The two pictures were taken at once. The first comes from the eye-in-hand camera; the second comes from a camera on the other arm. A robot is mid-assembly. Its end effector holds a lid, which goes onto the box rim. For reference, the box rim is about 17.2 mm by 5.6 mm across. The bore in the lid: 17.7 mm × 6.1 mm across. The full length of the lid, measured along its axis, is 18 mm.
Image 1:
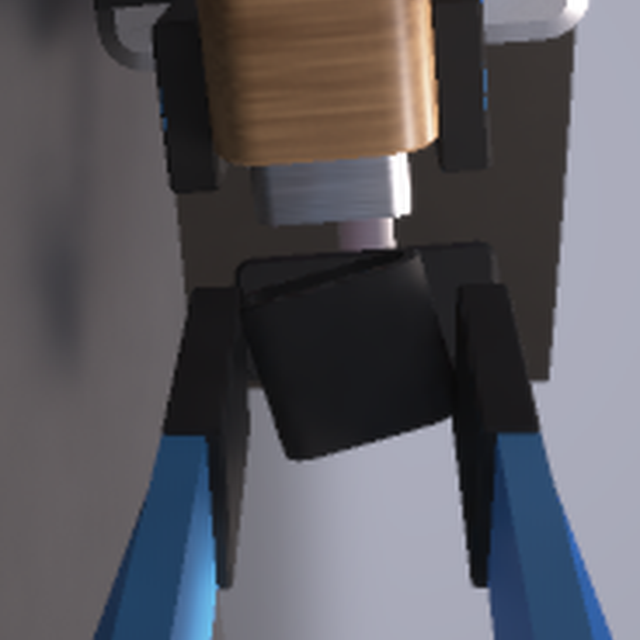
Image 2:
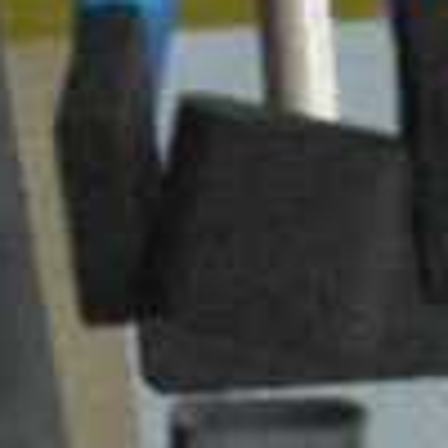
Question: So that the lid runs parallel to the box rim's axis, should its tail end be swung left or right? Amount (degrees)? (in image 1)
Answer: Left, 12 deg
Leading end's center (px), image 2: (254, 329)
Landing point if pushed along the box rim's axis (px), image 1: (321, 227)
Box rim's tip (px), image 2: (268, 413)

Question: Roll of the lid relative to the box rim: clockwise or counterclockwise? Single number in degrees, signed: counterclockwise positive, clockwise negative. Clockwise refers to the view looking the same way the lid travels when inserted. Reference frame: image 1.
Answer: -3
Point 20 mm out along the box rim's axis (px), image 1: (347, 372)
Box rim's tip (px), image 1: (333, 212)
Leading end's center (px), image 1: (325, 276)
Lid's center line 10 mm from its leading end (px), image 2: (279, 216)

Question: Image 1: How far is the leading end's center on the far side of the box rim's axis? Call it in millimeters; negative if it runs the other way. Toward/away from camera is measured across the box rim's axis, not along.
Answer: -4.4

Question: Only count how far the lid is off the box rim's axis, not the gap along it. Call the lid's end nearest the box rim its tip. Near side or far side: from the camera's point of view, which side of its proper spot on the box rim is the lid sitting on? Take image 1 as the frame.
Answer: Near side
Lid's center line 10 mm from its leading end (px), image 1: (352, 360)

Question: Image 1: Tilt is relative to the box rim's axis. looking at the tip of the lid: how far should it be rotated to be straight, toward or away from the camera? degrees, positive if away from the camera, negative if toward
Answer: -11°
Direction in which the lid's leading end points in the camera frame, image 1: [-0.29, -0.94, -0.16]
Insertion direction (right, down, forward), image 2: [0.00, 0.89, 0.46]
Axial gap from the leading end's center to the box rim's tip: 5.7 mm
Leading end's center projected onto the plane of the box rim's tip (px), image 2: (254, 388)

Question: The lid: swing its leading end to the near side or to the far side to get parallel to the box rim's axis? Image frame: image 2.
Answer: Far side
